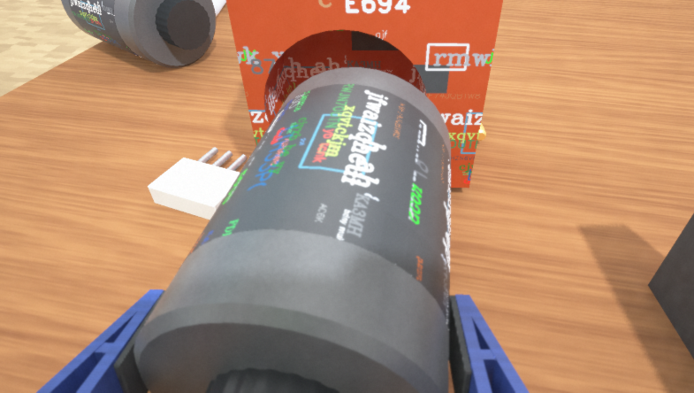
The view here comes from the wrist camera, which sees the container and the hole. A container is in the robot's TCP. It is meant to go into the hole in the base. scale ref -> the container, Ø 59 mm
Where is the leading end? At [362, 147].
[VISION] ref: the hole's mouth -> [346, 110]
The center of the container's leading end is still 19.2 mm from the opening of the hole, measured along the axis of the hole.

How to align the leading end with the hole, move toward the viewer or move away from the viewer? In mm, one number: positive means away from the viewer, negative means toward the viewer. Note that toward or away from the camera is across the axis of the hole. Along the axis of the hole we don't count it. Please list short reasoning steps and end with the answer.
Leading end at [362, 147], hole at [346, 110]
Gap along the axis ≈ 19.2 mm
Pushed straight in, it lands at [364, 117]
Its miss has a component of 4.8 px away from the viewer
Scale that way ≈ 2.35 px/mm
Offset = 4.8 / 2.35 = 2.0 mm
Final answer: -2.0

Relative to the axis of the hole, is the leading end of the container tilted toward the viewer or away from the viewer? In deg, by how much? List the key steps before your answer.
If it were straight, the container would be seen about 35° from end-on
It's seen about 36° from end-on
Its back end leans 36 - 35 = 1° away from the viewer, so its leading end points toward the viewer
Final answer: 1° toward

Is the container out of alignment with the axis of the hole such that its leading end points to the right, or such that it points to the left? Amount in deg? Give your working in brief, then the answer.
Leading end at [362, 147]
50 mm back along its center line: [329, 260]
If it were straight, that would be at [354, 261]
The difference has a component of 24.8 px to the left
At about 4.03 px/mm, that's 24.8 / 4.03 = 6.2 mm
Its back end leans asin(6.2 / 50) = 7° that way, so its leading end points to the right
Final answer: 7° right
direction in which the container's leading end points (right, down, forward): [0.14, -0.62, 0.77]
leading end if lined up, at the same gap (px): [342, 139]
